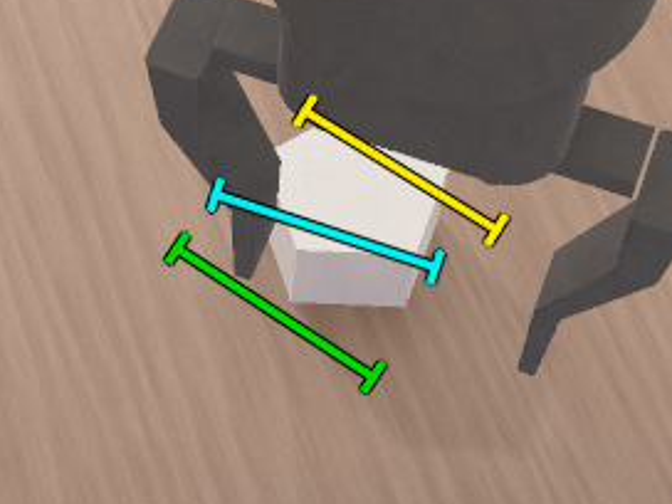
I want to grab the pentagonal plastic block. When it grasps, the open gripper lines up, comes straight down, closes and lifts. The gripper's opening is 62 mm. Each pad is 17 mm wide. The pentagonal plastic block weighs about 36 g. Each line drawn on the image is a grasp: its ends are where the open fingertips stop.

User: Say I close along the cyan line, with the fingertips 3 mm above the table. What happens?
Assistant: It's held firmly, and lifts cleanly.
